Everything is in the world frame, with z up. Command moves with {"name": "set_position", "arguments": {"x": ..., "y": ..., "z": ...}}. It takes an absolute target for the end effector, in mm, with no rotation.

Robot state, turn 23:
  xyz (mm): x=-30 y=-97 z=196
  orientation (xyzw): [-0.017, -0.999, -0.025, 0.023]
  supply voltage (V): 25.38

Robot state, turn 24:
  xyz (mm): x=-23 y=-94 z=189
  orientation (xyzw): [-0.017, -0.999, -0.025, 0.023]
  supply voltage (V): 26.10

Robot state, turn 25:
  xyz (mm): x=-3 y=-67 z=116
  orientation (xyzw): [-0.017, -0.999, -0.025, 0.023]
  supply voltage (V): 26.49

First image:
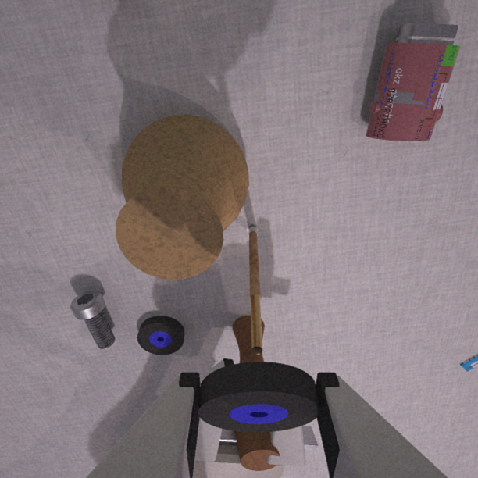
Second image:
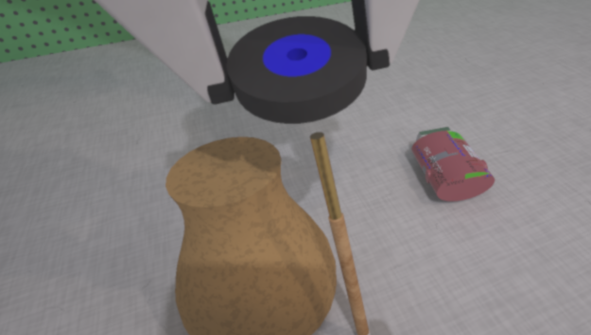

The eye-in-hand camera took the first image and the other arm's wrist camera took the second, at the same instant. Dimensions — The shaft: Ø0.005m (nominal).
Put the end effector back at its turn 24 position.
{"name": "set_position", "arguments": {"x": -23, "y": -94, "z": 189}}
